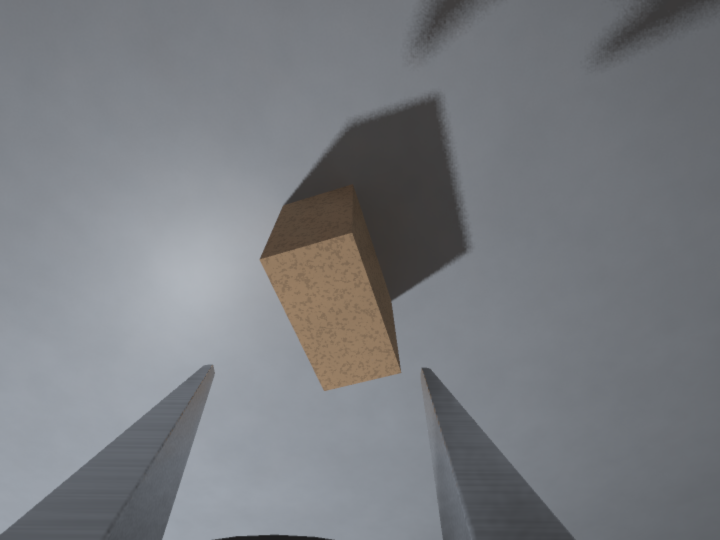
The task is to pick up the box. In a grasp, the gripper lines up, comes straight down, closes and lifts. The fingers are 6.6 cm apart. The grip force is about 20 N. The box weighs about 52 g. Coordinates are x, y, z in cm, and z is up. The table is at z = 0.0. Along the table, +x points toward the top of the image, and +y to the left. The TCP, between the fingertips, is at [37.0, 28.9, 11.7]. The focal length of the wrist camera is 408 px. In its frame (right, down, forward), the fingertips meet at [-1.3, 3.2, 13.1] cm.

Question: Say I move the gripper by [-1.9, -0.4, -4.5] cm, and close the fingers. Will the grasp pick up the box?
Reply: No
